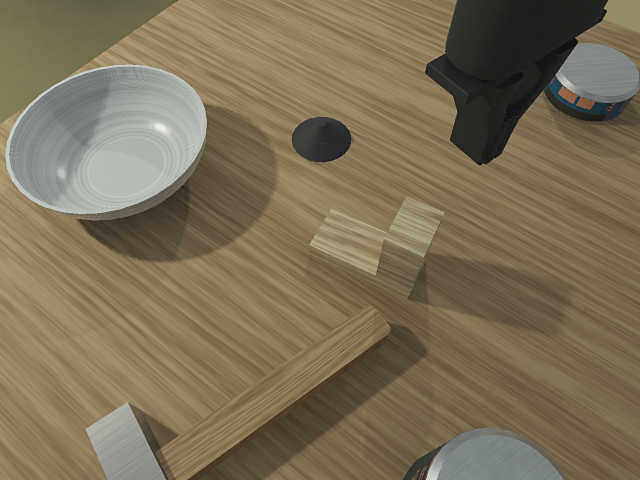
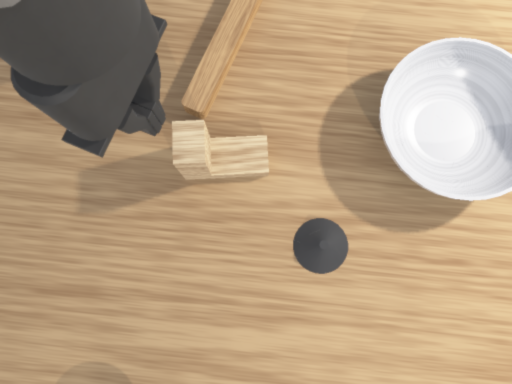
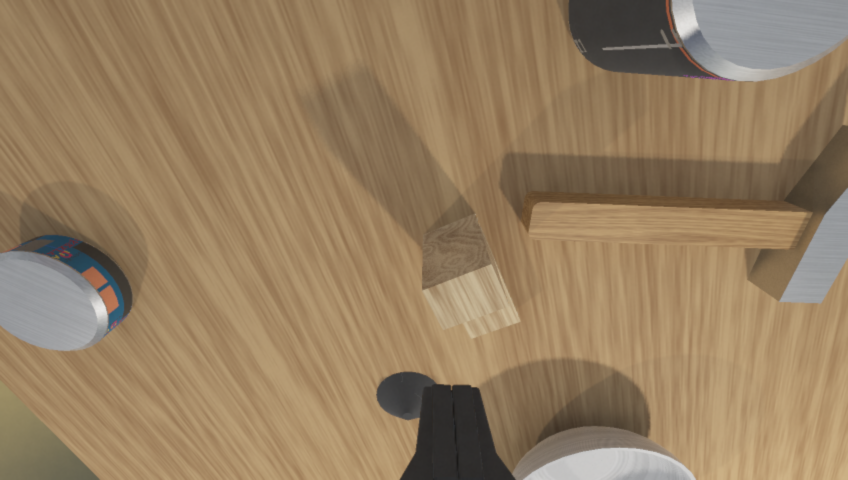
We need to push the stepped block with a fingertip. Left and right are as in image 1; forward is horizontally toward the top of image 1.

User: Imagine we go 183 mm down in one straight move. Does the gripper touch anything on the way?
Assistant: Yes.
